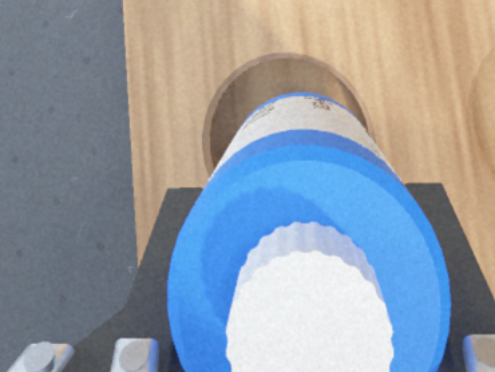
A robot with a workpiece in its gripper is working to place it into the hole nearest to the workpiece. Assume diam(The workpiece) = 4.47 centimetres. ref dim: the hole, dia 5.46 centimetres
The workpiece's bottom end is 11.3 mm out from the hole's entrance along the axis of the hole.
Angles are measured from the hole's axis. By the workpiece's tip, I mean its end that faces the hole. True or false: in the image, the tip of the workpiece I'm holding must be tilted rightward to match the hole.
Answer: True

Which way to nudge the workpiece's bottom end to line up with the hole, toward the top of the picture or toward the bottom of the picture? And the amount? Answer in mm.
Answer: up, 4.6 mm

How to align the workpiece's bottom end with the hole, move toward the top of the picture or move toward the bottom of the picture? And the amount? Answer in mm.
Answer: up, 4.6 mm
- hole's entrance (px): (286, 143)
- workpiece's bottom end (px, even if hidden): (302, 167)
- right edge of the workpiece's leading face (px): (369, 167)
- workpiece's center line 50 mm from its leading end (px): (304, 221)
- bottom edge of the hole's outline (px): (286, 232)
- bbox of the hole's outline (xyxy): [207, 58, 369, 231]
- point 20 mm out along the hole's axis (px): (273, 156)
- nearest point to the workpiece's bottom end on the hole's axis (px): (279, 150)
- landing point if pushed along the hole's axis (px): (308, 158)
